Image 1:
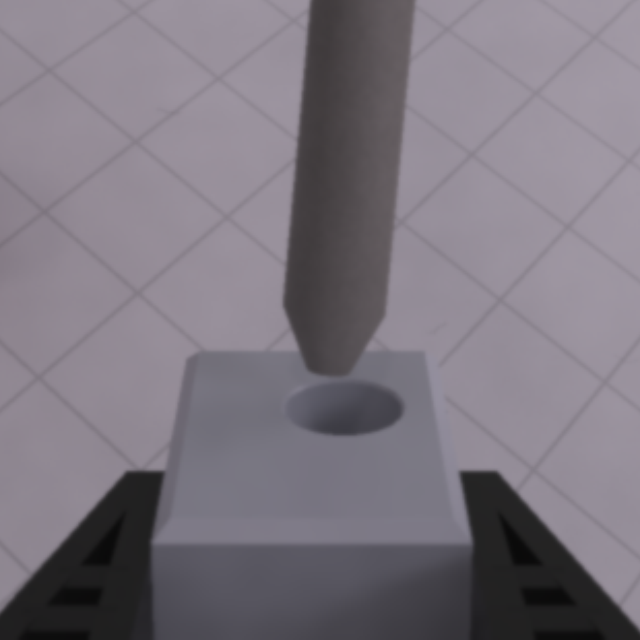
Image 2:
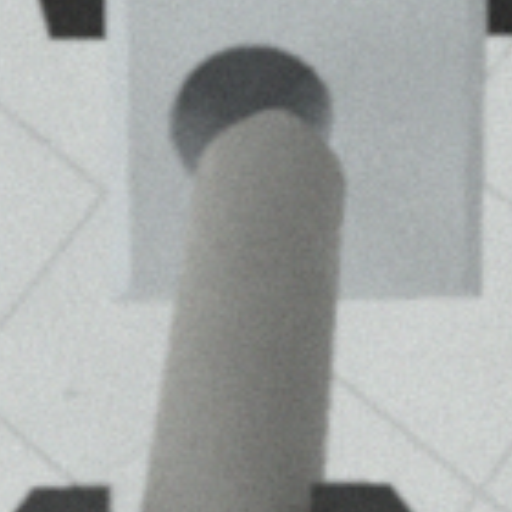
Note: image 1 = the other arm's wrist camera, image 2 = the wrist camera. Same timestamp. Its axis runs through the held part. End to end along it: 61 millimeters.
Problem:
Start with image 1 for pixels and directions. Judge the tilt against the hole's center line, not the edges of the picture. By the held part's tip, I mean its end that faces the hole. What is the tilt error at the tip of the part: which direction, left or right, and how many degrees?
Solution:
Left, 5°
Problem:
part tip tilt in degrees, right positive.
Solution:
-5
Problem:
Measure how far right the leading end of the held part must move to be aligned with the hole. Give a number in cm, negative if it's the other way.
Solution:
0.14
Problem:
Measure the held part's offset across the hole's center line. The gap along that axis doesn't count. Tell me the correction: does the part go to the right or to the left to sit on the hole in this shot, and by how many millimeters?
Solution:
To the right, 1.4 millimeters
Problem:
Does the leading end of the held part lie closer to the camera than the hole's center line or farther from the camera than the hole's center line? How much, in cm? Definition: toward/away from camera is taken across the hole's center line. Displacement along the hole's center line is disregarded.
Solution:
closer, 0.07 cm
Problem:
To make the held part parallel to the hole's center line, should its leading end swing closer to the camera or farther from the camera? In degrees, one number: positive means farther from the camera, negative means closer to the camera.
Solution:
10
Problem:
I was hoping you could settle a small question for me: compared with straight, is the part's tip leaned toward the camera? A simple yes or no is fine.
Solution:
Yes
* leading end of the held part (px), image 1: x=328, y=370
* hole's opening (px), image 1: x=343, y=405
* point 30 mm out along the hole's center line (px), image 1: x=344, y=99
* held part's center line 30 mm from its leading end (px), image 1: x=358, y=51
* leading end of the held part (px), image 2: x=276, y=136
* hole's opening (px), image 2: x=253, y=123
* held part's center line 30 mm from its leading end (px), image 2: x=243, y=415
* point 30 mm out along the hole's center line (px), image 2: x=264, y=314
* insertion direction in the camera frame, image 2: [-0.01, -0.20, 0.98]
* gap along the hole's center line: 0.39 cm
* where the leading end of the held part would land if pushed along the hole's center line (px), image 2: x=274, y=115
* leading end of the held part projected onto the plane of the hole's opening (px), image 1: x=328, y=409
